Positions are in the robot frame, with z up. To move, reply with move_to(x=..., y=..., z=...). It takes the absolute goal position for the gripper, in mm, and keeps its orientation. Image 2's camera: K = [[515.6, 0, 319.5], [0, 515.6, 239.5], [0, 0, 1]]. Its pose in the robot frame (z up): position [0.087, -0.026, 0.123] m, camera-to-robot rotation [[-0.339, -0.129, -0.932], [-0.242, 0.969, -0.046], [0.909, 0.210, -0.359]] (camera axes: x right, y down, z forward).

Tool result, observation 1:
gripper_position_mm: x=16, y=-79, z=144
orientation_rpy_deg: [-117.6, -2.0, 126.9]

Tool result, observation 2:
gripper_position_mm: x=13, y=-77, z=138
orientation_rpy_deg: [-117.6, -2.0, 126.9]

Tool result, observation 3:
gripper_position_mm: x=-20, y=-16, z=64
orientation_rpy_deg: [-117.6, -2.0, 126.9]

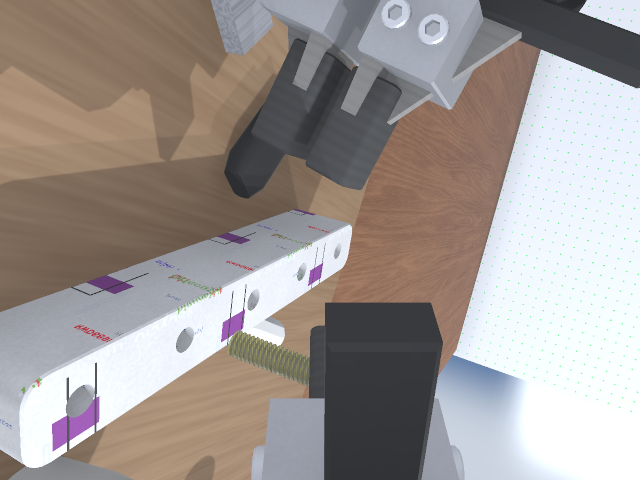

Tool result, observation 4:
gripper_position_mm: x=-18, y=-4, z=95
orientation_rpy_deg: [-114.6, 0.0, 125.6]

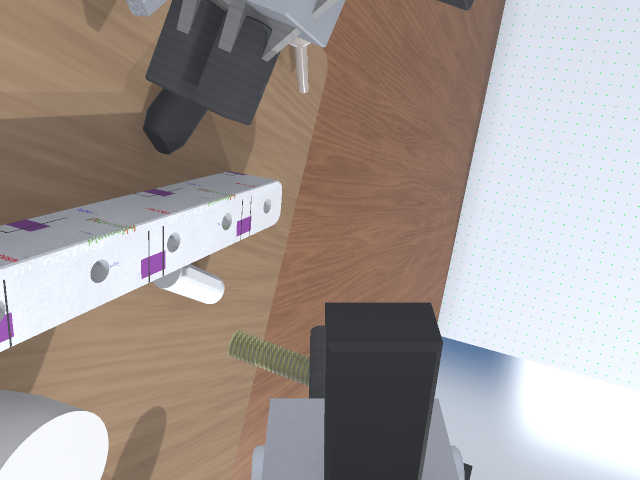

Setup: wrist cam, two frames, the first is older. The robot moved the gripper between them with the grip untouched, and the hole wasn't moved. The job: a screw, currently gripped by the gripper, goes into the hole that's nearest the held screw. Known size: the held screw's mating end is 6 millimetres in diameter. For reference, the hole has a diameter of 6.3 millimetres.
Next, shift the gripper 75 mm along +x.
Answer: move_to(x=57, y=-4, z=95)
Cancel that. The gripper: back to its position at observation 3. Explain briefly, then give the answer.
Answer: Now at x=-18, y=-4, z=95
Move by x=-2, y=-12, z=-31
x: -18 - 2 = -20
y: -4 - 12 = -16
z: 95 - 31 = 64
Answer: move_to(x=-20, y=-16, z=64)
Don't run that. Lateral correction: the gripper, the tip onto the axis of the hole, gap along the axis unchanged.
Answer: move_to(x=-24, y=-9, z=95)
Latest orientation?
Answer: [-114.6, 0.0, 125.6]
